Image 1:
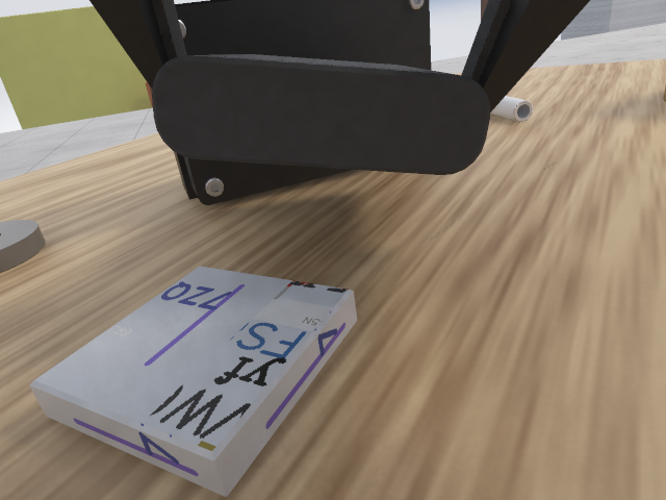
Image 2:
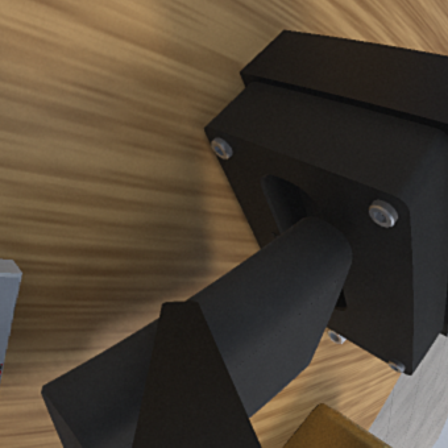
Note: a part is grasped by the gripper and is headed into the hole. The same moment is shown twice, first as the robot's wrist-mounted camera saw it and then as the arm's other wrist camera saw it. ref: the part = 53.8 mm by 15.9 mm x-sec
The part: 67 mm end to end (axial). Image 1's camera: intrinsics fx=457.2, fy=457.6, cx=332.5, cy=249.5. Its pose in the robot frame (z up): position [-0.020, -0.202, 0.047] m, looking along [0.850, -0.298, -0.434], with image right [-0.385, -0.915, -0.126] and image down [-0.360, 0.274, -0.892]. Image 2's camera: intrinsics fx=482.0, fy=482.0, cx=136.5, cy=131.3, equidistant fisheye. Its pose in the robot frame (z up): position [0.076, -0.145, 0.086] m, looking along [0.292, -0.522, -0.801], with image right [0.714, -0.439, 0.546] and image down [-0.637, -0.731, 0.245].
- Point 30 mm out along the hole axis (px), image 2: [231, 339]
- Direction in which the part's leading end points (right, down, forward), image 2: [0.80, -0.33, 0.50]

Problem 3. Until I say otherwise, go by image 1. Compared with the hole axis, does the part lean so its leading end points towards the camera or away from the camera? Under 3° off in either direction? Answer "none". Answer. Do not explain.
Away

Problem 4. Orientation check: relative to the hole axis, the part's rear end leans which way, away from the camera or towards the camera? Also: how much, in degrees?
21° towards
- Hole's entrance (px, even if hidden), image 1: [300, 109]

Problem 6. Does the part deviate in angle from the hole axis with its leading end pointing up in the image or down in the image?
Up
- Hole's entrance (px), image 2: [308, 252]
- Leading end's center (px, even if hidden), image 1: [324, 88]

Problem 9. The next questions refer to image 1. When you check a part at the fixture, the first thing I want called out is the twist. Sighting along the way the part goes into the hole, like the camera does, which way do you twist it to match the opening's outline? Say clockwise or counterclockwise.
counterclockwise

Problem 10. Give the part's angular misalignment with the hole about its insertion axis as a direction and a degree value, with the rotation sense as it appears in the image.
clockwise 12 deg
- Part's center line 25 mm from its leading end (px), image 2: [237, 358]
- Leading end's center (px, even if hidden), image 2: [306, 300]
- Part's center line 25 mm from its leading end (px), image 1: [324, 96]
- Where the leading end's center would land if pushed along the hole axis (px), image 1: [312, 86]

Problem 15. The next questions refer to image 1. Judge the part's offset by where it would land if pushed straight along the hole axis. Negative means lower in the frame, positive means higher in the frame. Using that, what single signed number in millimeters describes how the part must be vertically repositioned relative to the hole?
-7.5 mm

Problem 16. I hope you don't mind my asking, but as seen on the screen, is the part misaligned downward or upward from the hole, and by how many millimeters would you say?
Upward, 7.5 mm
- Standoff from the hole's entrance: 9.9 mm
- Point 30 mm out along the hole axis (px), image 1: [338, 121]
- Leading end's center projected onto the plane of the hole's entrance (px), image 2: [330, 272]

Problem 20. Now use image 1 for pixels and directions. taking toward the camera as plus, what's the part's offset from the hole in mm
-2.4 mm

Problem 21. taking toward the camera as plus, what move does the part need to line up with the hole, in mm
+2.4 mm
